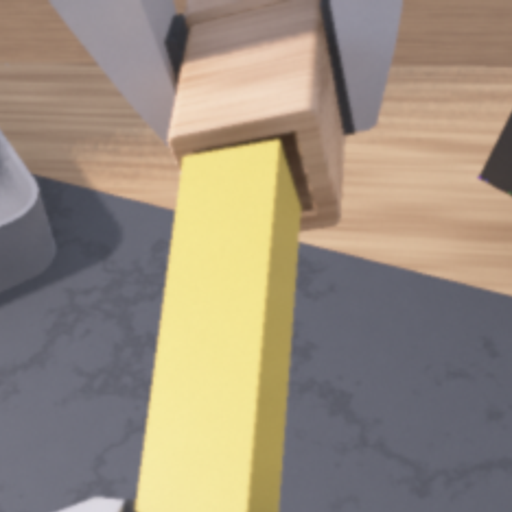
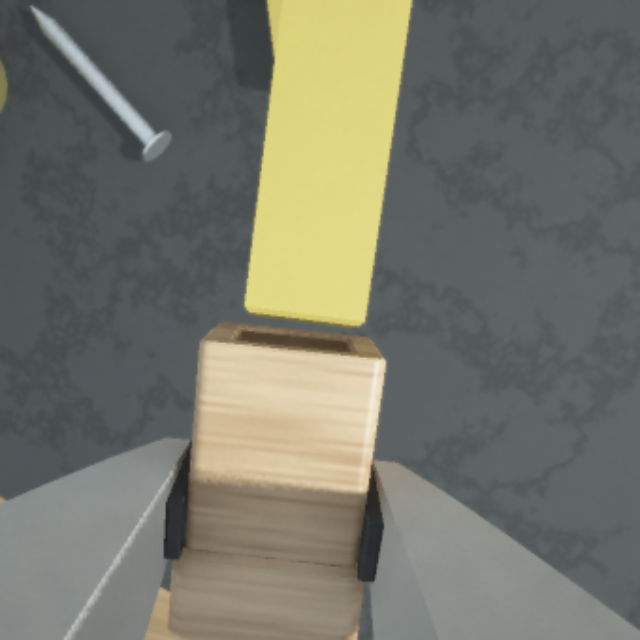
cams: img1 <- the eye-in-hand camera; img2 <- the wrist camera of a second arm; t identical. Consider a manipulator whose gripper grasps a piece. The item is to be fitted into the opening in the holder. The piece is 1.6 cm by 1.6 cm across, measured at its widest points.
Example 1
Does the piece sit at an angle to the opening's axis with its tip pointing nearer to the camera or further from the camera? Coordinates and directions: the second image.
nearer
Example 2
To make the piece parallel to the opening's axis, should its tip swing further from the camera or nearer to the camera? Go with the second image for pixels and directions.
further
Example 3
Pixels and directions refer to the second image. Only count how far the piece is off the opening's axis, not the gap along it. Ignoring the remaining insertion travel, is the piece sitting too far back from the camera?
No.
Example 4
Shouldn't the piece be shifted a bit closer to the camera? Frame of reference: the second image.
No
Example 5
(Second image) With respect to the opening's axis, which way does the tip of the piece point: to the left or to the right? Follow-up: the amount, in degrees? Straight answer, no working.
1° left
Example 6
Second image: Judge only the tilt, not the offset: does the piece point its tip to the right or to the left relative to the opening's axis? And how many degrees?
1° left
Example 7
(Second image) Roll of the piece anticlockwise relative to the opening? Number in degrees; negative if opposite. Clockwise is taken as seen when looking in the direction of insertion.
0
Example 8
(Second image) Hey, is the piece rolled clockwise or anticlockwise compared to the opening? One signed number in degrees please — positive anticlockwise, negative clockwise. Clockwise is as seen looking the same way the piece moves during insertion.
0
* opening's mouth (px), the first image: [256, 183]
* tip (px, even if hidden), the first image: [244, 180]
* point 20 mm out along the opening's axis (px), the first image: [246, 269]
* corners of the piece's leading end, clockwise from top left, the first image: [189, 156], [276, 140], [296, 203], [215, 215]
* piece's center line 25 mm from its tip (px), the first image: [231, 305]
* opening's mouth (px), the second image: [293, 338]
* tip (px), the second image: [303, 320]
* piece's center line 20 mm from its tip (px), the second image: [322, 175]
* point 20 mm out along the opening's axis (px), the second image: [309, 196]
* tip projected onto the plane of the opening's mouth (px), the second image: [300, 342]
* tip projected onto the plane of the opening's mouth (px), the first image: [245, 167]
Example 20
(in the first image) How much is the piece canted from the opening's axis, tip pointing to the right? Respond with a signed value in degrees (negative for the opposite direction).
-1
